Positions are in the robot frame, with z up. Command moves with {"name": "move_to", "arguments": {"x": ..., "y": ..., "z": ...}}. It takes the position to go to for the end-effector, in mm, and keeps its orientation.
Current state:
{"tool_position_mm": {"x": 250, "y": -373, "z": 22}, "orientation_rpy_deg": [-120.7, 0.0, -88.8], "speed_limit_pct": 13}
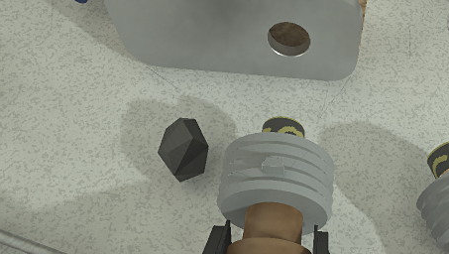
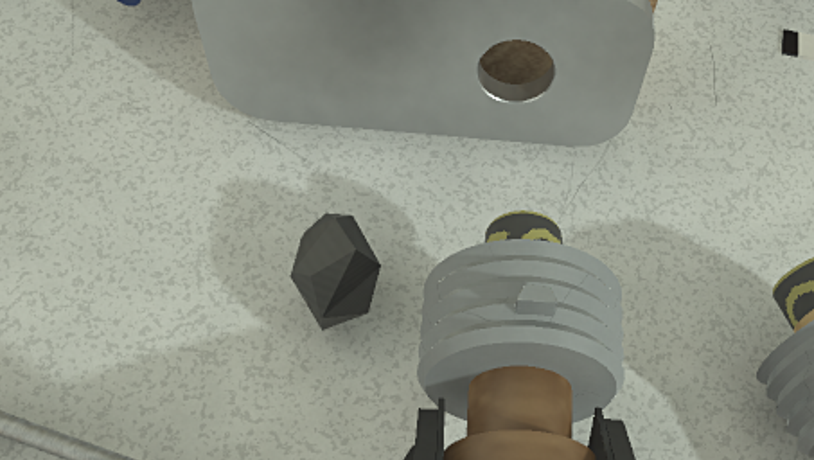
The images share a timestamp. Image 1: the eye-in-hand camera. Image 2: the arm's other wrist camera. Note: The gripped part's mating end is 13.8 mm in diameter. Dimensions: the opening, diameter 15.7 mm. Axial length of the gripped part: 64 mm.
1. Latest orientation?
[-120.7, 0.0, -88.8]
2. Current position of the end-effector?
{"x": 250, "y": -373, "z": 22}
